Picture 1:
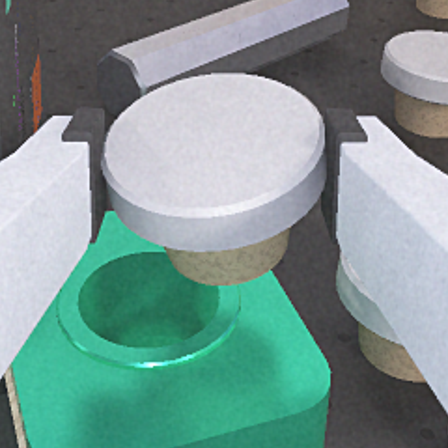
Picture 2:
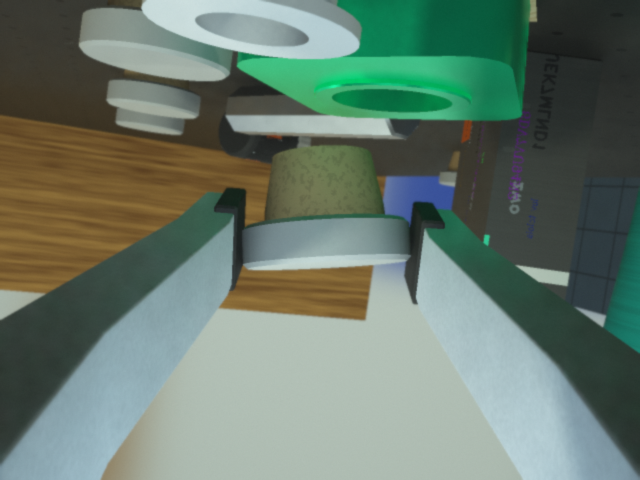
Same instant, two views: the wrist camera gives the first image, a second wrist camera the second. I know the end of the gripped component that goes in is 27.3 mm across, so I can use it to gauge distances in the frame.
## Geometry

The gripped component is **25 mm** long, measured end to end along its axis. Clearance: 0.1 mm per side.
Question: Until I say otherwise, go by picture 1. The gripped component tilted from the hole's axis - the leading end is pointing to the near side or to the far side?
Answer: far side
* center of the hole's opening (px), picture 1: x=149, y=296
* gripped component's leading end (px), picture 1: x=227, y=240
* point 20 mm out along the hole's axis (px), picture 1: x=144, y=214
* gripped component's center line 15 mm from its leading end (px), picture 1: x=217, y=179
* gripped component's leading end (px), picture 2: x=321, y=156
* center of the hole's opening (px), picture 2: x=391, y=101
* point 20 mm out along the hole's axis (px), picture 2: x=384, y=188
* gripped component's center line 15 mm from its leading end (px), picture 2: x=324, y=220
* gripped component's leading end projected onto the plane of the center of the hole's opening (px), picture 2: x=325, y=97
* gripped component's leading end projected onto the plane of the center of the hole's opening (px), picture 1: x=226, y=294

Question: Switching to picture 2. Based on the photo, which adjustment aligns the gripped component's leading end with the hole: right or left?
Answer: right

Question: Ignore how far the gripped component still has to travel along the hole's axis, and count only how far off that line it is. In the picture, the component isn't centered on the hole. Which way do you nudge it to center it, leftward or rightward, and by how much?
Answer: Rightward, 15.1 mm

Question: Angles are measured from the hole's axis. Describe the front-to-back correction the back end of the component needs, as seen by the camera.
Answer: Leaning away from the camera

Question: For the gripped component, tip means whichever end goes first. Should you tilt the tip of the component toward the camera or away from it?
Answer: toward
